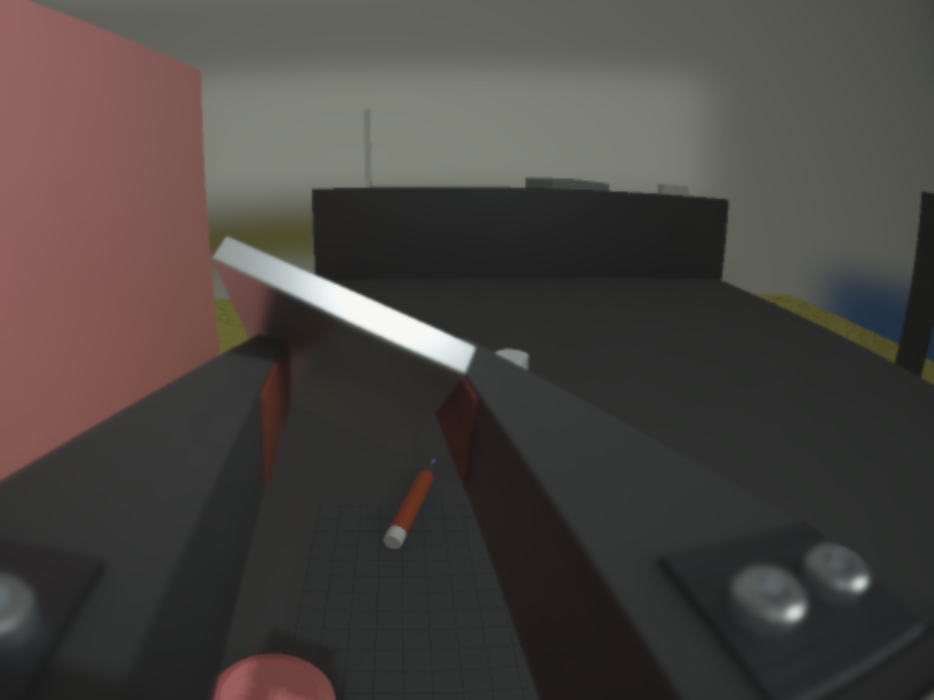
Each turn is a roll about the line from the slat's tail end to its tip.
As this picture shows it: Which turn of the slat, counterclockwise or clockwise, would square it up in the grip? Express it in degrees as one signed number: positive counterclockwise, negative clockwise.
25

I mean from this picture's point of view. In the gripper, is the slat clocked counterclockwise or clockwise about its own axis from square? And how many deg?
25 deg clockwise

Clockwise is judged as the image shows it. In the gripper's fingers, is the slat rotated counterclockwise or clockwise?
Clockwise
